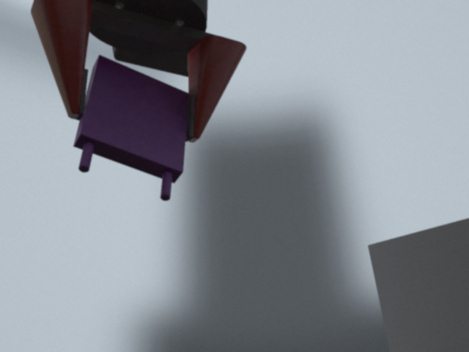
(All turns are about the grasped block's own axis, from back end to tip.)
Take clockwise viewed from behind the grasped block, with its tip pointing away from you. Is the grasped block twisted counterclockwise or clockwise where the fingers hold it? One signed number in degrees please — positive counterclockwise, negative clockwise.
5
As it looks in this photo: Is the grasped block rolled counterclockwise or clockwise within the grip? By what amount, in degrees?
Clockwise, 5 deg
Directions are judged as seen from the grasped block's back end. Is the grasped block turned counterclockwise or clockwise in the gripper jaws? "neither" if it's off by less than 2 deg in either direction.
Counterclockwise
